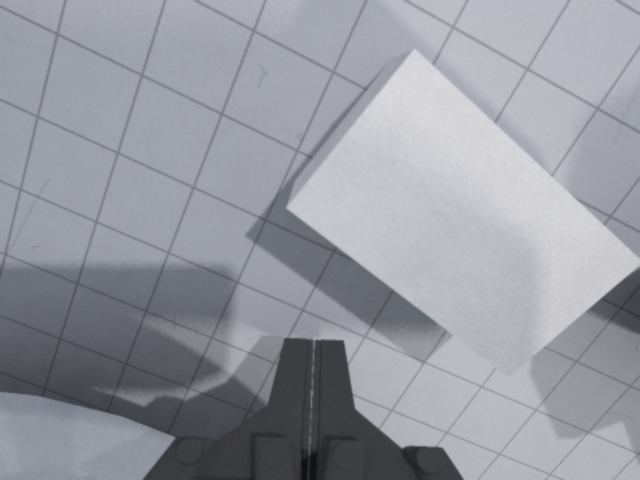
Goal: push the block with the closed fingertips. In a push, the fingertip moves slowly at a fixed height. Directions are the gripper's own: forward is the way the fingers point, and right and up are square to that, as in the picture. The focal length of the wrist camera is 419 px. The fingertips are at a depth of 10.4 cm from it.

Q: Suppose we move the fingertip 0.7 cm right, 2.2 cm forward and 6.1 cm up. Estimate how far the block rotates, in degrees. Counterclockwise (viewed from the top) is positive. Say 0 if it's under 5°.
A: -44

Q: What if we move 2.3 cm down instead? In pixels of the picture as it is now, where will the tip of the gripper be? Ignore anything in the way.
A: (311, 405)
